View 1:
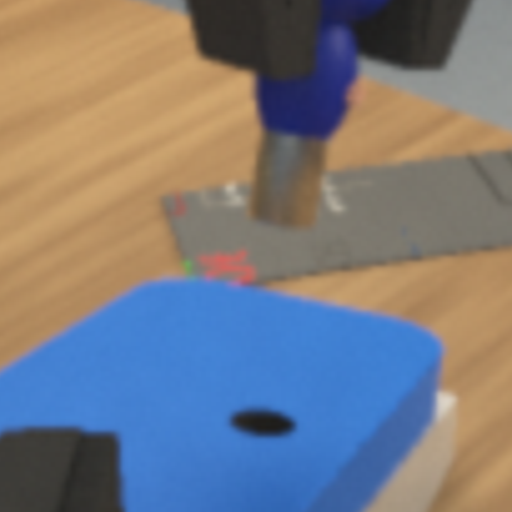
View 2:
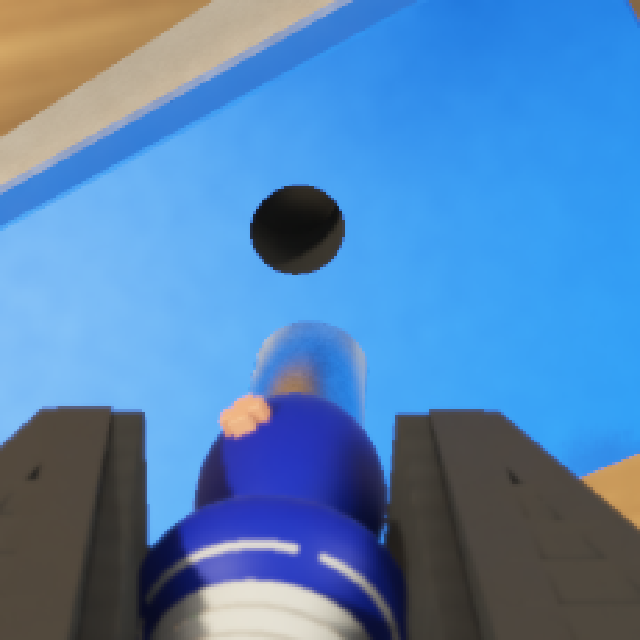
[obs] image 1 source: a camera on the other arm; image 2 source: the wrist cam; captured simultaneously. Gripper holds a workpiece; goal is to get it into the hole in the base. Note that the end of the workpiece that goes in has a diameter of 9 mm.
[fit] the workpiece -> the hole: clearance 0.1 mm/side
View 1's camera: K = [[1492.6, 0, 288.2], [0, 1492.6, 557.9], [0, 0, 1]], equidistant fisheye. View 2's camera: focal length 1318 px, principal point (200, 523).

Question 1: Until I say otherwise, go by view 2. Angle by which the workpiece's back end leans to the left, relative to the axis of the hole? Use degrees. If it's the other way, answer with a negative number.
+7.0
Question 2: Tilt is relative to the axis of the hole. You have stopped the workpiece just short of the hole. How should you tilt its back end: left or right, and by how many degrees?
Right, 7.0°
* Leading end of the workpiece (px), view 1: (280, 220)
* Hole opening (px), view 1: (262, 422)
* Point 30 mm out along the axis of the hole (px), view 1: (282, 212)
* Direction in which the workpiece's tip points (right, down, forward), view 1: [-0.17, 0.90, 0.40]
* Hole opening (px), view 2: (297, 230)
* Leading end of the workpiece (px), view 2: (311, 369)
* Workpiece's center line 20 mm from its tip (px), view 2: (288, 511)
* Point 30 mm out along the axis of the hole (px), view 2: (311, 375)
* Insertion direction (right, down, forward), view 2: [0.02, -0.56, 0.83]
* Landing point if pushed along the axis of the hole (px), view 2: (298, 231)
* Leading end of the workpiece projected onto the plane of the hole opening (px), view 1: (262, 422)
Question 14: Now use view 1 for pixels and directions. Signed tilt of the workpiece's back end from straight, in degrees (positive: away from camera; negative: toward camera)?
+5.3°
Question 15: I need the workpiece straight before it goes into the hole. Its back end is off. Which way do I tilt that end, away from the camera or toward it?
Toward the camera.
